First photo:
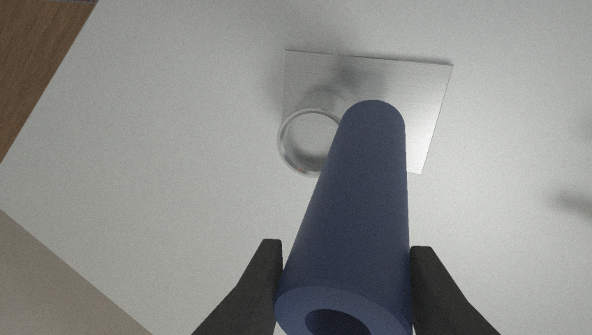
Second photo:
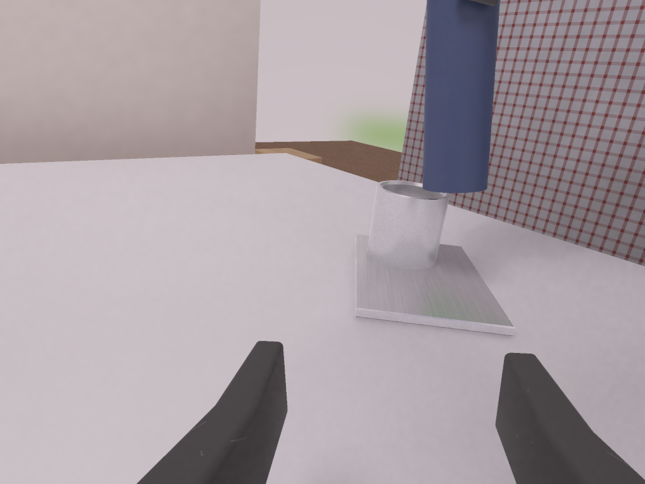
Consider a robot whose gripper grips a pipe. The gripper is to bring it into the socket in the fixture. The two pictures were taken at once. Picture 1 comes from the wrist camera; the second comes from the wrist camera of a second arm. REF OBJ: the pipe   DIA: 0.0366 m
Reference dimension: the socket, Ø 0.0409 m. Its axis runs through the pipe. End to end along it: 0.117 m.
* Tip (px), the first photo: (371, 130)
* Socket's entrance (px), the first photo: (313, 144)
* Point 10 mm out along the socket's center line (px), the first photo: (310, 150)
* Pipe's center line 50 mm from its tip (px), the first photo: (362, 180)
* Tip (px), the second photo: (454, 187)
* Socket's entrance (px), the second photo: (412, 188)
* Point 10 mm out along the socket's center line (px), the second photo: (415, 174)
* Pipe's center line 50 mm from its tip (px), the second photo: (458, 98)
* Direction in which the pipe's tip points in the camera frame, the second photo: [0.04, 0.96, 0.28]
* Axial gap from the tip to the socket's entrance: 11 mm
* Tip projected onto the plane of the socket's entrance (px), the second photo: (450, 205)
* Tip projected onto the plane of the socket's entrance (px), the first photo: (370, 124)
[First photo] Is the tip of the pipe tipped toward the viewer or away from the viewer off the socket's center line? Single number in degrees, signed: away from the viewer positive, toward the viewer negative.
-9
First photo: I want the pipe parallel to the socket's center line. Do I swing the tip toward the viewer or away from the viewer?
Away
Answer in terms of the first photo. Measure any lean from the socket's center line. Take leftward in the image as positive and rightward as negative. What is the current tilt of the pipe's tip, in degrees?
-4°
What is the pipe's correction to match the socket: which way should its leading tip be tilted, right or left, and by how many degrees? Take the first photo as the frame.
Left, 4 degrees
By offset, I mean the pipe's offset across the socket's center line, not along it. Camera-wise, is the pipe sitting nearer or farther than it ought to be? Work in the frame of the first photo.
nearer
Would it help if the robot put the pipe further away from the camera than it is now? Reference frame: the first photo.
Yes
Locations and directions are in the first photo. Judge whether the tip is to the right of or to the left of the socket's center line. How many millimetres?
Right, 33 mm
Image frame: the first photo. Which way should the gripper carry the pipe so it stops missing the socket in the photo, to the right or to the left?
It should carry it to the left.
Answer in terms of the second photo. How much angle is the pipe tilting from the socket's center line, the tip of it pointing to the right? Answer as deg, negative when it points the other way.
9
